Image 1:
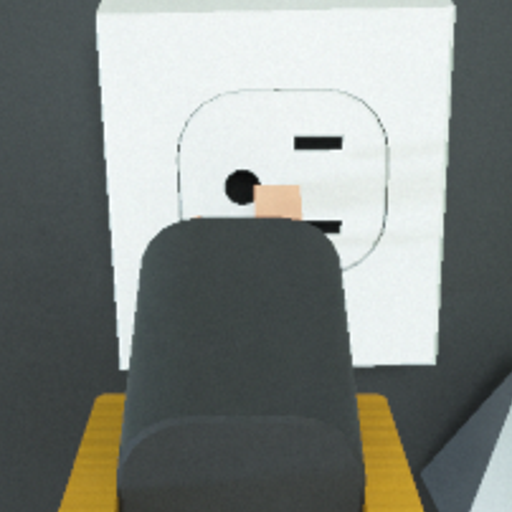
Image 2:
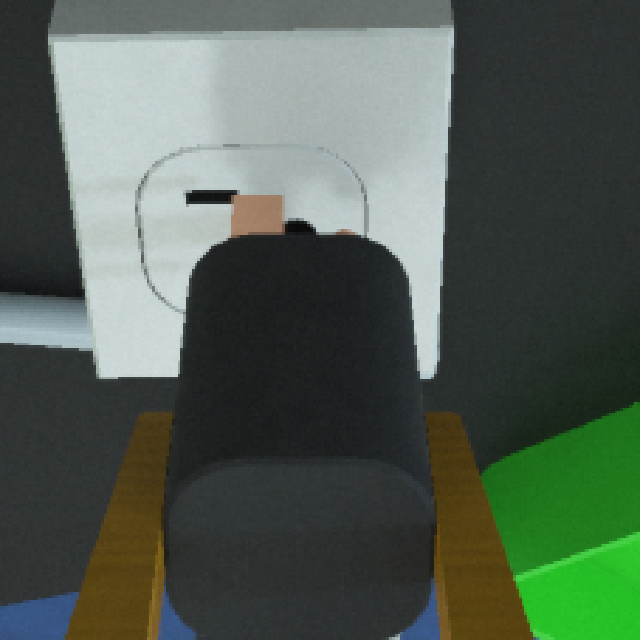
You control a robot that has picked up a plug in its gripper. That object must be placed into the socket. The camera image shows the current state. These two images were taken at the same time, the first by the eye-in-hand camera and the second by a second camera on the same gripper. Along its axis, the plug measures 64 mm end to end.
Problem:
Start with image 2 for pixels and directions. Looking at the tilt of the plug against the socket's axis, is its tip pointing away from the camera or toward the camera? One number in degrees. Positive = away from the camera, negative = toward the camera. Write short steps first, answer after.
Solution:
If it were straight, the plug would be seen about 36° from end-on
It's seen about 28° from end-on
Its tail end leans 36 - 28 = 8° toward the camera, so its tip points away from the camera
So: 8
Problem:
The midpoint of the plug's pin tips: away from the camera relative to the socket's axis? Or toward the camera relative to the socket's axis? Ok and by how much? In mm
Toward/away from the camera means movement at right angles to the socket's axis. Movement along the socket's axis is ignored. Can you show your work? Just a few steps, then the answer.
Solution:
Image 2: tip at (298, 244), socket at (252, 236)
Image 1: tip at (240, 229), socket at (283, 186)
Let g be the gap along the axis, d the offset away from image 2's camera, and s the offset to the right in image 2
s ≈ 6.1 mm
In image 2 it looks 0.8 mm out along the axis: 0.58 g + 0.82 d - 0.02 s = 0.8
In image 1 it looks 5.4 mm out along the axis: 0.32 g - 0.94 d - 0.11 s = 5.4
Solving: g = 7.2 mm, d = -4.0 mm
So: toward, 4.0 mm
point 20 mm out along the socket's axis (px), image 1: (286, 234)
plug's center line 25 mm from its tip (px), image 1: (240, 320)
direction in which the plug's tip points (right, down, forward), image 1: [0.00, -0.61, 0.79]
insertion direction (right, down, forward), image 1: [0.00, -0.50, 0.86]
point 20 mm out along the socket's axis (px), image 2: (249, 330)
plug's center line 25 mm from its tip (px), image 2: (298, 347)
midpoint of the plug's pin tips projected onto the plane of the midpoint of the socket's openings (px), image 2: (298, 212)
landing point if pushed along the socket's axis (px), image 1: (240, 212)
